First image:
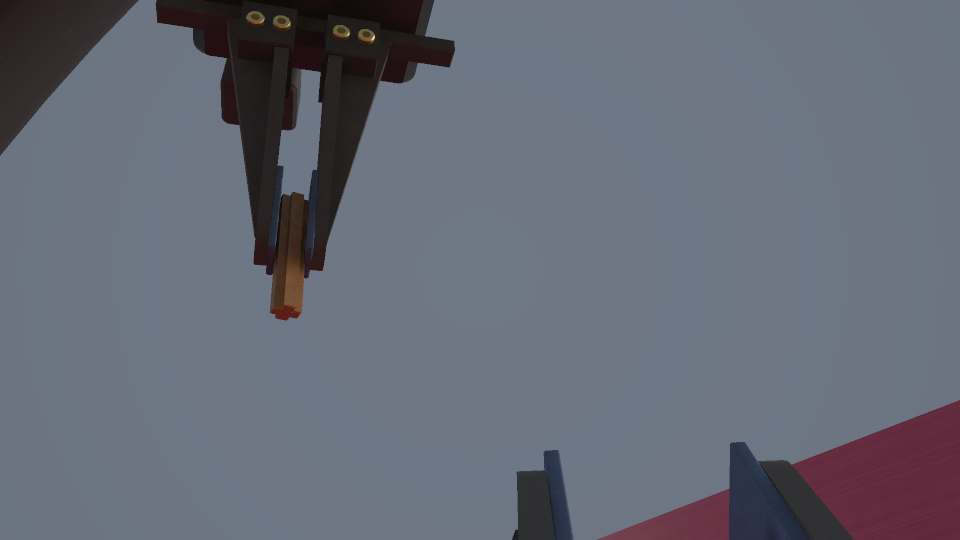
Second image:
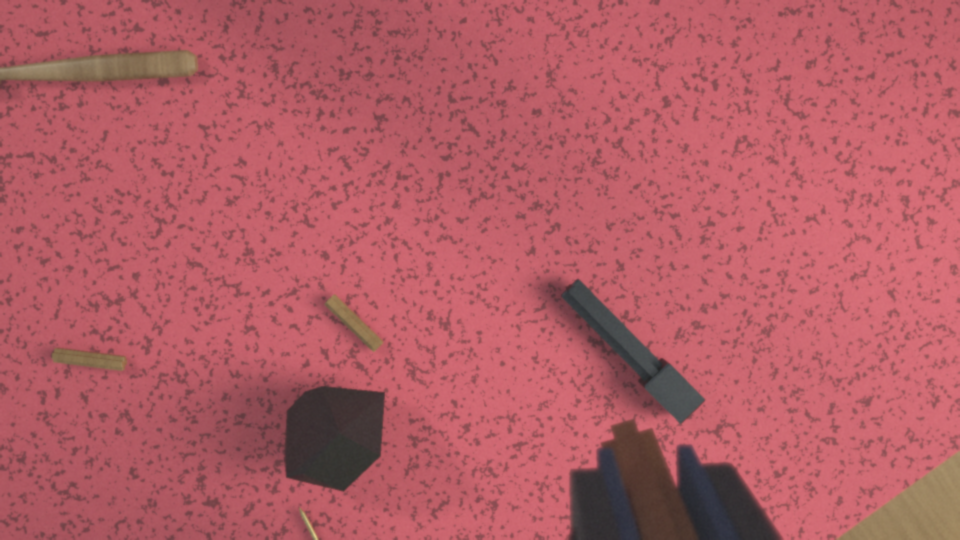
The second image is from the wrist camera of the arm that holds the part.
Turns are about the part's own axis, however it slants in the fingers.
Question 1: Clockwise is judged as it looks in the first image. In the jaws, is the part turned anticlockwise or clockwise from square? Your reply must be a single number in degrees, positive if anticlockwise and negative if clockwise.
-14.9

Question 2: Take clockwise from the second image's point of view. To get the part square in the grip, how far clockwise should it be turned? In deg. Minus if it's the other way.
14.9
